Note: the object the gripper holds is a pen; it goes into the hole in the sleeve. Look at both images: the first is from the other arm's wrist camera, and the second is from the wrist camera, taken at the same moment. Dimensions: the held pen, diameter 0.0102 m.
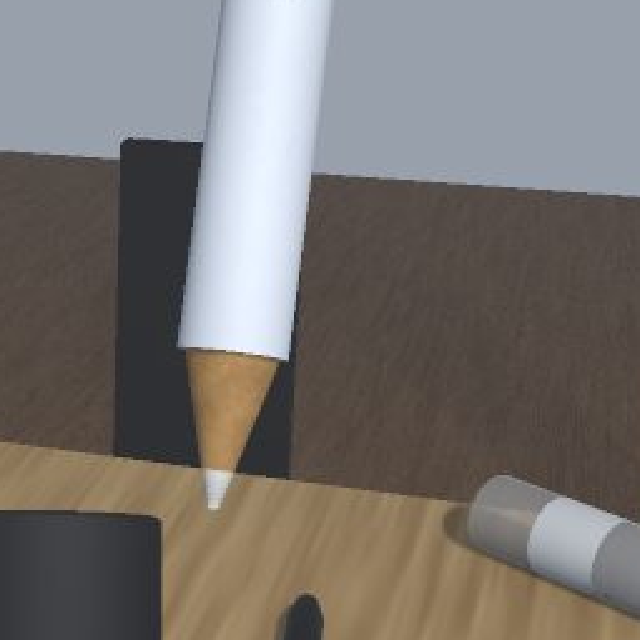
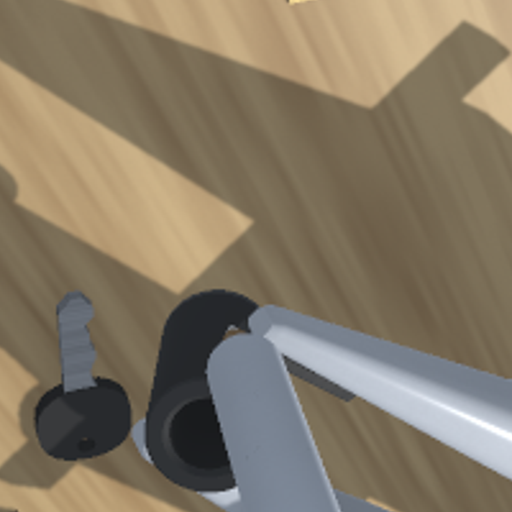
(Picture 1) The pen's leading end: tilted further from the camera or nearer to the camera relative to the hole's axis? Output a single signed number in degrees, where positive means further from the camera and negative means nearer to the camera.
6
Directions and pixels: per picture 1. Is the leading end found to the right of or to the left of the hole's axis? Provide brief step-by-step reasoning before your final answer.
Leading end at (212, 508), hole at (54, 515)
Gap along the axis ≈ 1.5 mm
Pushed straight in, it lands at (212, 524)
Its miss has a component of 157.8 px to the right
Scale that way ≈ 11.26 px/mm
Offset = 157.8 / 11.26 = 14.0 mm
Answer: right
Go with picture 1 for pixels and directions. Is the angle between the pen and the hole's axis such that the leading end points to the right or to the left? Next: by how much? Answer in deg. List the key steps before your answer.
Leading end at (212, 508)
30 mm back along its center line: (253, 188)
If it were straight, that would be at (213, 192)
The difference has a component of 38.5 px to the right
At about 10.77 px/mm, that's 38.5 / 10.77 = 3.6 mm
Its back end leans asin(3.6 / 30) = 7° that way, so its leading end points to the left
Answer: left, 7°
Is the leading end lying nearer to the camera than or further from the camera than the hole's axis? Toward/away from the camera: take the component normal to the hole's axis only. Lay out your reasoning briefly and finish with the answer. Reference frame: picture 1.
Picture 1: leading end at (212, 508), hole at (54, 515)
Picture 2: leading end at (231, 328), hole at (208, 436)
Let g be the gap along the axis, d the offset away from picture 1's camera, and s the offset to the right in picture 1
s ≈ 14.0 mm
In picture 1 it looks 1.0 mm out along the axis: 1.0 g - 0.05 d = 1.0
In picture 2 it looks 1.6 mm across the axis (right is positive): -0.73 d + 0.68 s = 1.6
Solving: g = 1.5 mm, d = 10.8 mm
Answer: further
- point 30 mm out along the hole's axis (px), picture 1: (60, 179)
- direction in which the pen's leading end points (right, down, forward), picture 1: [-0.13, 0.99, -0.05]
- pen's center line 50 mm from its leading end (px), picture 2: (285, 492)
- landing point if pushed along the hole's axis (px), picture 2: (232, 324)
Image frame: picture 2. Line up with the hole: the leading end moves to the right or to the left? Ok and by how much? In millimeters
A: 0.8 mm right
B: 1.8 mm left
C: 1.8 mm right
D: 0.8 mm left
B
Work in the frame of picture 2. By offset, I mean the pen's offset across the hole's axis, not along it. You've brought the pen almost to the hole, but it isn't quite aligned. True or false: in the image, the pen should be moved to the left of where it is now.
True
